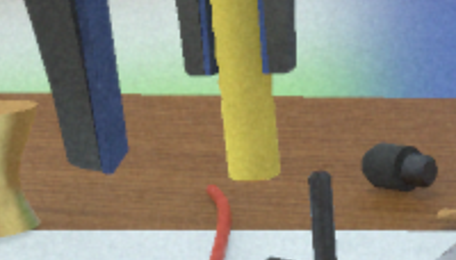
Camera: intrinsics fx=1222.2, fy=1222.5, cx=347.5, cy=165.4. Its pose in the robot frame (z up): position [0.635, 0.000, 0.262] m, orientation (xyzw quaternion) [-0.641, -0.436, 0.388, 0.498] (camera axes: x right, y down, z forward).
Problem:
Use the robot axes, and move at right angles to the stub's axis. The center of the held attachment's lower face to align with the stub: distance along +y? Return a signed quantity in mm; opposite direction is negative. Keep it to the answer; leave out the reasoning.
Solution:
+14.0

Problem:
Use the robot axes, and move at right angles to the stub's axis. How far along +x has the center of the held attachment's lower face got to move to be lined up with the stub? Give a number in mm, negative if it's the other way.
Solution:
+3.4

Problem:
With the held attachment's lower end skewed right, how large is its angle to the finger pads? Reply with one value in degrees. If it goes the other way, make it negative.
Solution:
0

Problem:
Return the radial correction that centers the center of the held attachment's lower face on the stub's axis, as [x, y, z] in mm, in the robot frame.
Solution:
[3.4, 14.0, 0.0]

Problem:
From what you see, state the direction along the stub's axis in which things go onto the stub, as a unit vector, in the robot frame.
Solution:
[0.00, 0.00, -1.00]

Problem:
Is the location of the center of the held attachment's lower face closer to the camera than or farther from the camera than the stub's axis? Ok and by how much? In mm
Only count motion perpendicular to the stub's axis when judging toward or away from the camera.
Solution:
Unclear from this view: probably between 5.0 mm closer and 6.0 mm farther. I'd look again from closer, or from another side.

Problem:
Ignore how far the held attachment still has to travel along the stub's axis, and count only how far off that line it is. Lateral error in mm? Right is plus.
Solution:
-14.4 mm

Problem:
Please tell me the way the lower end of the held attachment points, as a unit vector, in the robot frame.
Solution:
[-0.04, 0.03, -1.00]

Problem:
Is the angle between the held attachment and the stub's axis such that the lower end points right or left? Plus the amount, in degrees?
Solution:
1° right

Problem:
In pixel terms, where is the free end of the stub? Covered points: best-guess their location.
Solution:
(319,171)

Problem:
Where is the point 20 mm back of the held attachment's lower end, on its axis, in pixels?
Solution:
(246,87)

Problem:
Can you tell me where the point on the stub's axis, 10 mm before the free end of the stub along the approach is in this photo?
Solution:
(316,128)

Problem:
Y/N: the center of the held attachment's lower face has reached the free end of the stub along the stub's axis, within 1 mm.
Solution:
Yes

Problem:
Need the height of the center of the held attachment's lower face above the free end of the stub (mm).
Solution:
0.4

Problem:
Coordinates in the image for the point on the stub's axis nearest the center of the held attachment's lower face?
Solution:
(319,169)

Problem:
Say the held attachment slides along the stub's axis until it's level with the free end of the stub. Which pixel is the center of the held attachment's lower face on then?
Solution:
(255,176)

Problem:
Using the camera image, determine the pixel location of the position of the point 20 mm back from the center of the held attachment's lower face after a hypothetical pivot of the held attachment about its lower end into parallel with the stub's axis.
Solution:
(247,86)
